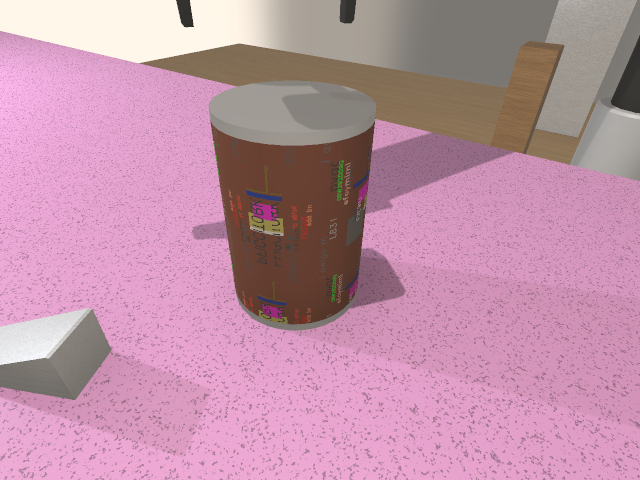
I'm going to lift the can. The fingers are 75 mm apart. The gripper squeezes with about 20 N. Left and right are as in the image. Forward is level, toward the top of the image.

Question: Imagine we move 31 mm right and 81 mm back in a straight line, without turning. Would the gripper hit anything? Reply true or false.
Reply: false
